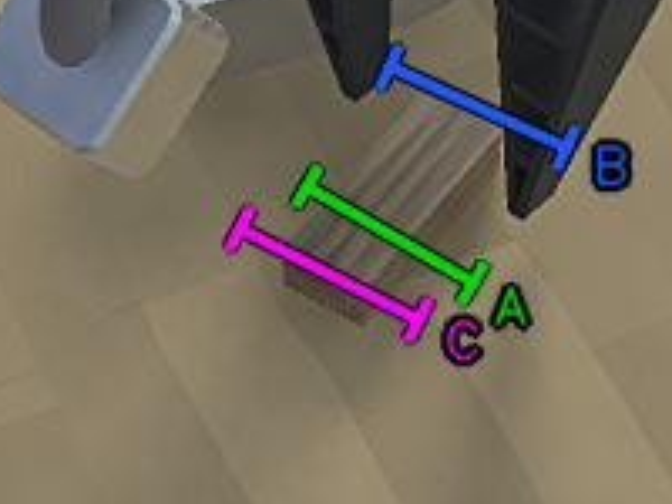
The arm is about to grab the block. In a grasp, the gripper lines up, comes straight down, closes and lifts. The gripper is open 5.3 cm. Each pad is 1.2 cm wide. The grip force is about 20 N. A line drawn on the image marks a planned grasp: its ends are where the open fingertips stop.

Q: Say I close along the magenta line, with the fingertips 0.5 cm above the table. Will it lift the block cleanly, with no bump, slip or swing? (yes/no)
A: yes
